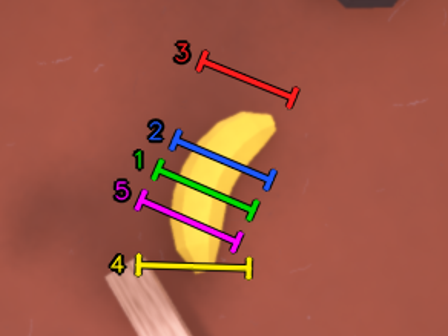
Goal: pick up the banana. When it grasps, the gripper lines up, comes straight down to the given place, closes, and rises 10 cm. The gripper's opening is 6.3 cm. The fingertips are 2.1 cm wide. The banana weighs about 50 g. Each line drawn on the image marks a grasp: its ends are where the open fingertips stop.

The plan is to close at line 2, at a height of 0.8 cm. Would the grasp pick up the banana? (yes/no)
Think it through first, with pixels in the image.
Open fingertips: [175, 140] and [269, 180]
Way in: clear.
The fingers overlap it by 2.0 cm from their tips.
Width at the pads: 3.5 cm
Once gripped, the pads press on it head-on.
Weight: about 50 g
Center of mass: [214, 180], 1.5 cm horizontally from the middle of where it's gripped
The pads can hold that.
Answer: yes
